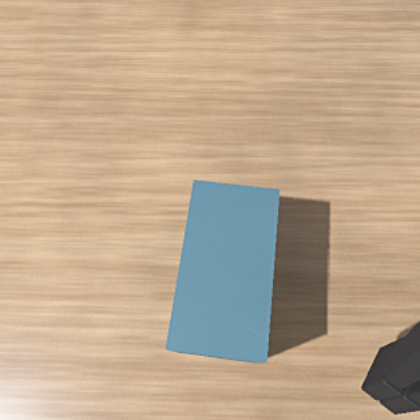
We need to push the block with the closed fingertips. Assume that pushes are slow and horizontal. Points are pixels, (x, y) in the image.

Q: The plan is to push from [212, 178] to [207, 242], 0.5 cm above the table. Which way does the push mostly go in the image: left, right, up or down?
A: down

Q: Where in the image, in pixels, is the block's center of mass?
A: [226, 276]

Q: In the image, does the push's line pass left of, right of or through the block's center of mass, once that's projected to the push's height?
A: Left of it

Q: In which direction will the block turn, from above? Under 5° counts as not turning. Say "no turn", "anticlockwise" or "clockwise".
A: anticlockwise
